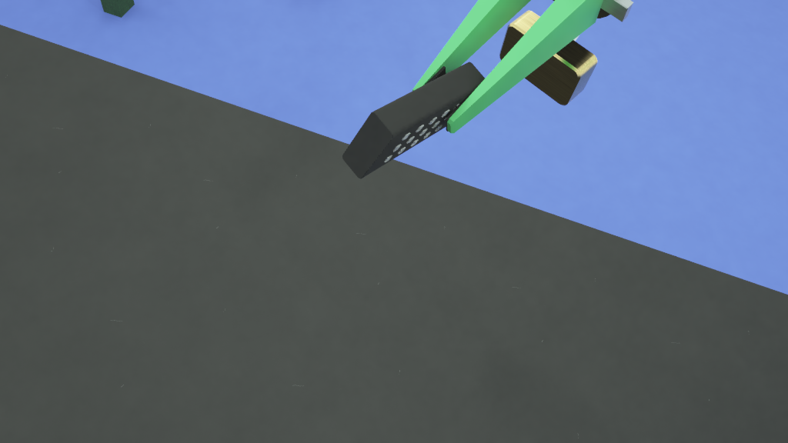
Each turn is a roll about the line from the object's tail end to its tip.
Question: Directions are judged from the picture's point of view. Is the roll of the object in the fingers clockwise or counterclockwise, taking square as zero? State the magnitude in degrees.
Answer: clockwise, 14.1 degrees
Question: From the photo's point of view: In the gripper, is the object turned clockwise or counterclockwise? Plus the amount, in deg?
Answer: clockwise, 14.1 degrees
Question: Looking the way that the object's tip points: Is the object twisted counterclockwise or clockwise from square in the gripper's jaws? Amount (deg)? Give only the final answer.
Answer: counterclockwise, 14.1 degrees
